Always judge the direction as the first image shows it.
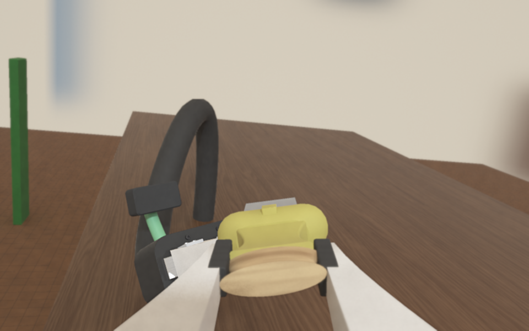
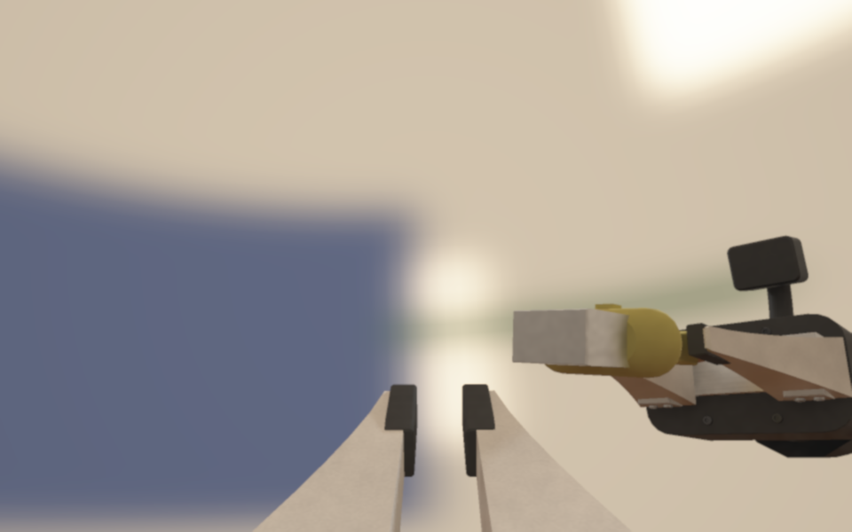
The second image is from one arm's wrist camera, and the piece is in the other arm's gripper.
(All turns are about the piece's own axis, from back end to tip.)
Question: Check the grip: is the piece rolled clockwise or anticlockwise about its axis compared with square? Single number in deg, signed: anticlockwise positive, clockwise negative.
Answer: 7
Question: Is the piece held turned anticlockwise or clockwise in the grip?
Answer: anticlockwise
